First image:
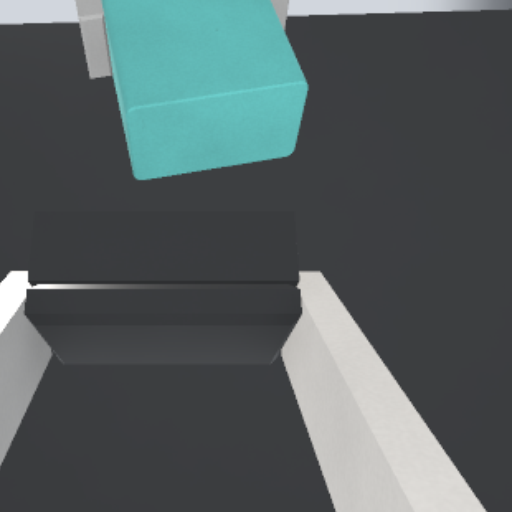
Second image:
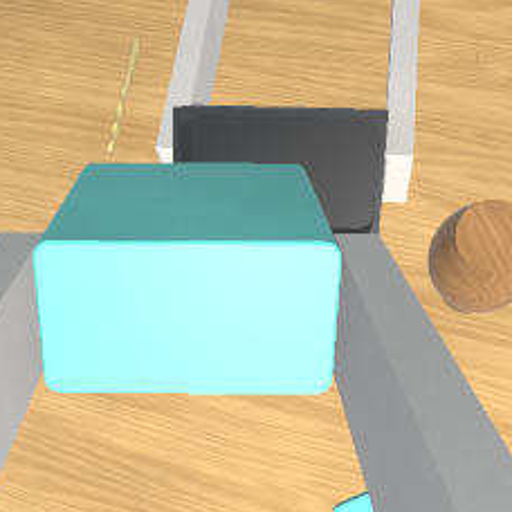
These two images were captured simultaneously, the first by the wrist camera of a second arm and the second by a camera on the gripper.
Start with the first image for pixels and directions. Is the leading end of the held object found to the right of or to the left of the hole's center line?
right

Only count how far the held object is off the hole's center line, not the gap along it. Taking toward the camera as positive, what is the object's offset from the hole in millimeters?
-6.5 mm

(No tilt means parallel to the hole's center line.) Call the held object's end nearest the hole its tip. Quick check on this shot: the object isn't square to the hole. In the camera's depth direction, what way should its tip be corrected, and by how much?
Away from the camera, 8°

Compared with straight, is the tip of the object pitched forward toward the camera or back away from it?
The tip is pitched forward toward the camera.

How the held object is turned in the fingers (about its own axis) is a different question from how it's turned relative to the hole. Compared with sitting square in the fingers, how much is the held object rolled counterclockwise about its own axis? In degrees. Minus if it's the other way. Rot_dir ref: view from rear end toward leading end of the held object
0

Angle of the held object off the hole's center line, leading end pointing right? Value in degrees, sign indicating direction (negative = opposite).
12

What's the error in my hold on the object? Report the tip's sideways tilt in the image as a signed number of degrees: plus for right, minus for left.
12°
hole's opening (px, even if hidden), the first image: (166, 247)
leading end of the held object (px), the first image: (216, 135)
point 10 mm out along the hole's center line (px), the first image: (167, 209)
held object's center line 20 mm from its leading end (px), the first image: (200, 83)
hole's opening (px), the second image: (275, 176)
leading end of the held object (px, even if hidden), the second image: (194, 223)
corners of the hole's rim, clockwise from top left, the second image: (179, 113), (381, 118), (371, 239), (179, 229)
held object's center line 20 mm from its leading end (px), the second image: (192, 256)
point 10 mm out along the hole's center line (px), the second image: (270, 181)
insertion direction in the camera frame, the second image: [0.20, -0.27, 0.94]
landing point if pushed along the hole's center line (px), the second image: (225, 199)
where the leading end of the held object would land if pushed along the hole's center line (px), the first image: (220, 258)

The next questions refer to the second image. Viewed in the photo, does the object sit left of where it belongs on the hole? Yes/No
Yes

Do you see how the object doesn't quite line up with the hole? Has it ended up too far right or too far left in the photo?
It's ended up too far left.

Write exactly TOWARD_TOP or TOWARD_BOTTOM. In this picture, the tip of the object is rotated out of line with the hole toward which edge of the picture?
TOWARD_TOP
